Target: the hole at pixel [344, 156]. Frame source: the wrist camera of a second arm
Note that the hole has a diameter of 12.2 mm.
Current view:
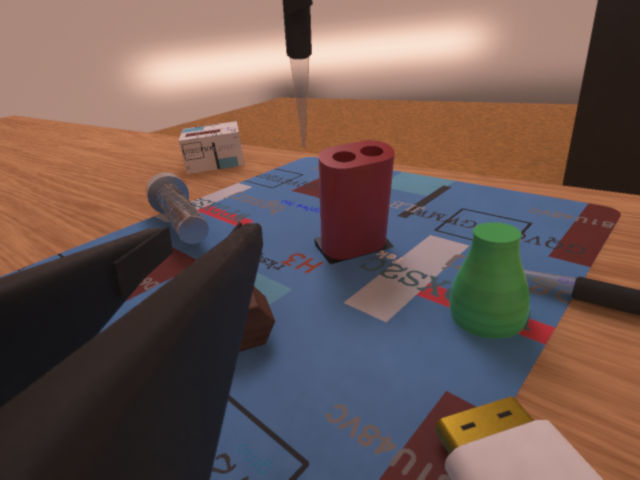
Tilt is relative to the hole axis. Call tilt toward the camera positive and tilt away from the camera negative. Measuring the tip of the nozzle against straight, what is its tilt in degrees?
-2°

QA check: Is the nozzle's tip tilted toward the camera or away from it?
The tip is tilted 2° away from the camera.

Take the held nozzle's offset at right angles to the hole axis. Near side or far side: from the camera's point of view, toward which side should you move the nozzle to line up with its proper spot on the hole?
Far side

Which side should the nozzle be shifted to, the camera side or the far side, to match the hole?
The far side, 6.7 mm.

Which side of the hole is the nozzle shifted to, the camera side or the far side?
The camera side, 6.7 mm.

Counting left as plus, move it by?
-19.8 mm
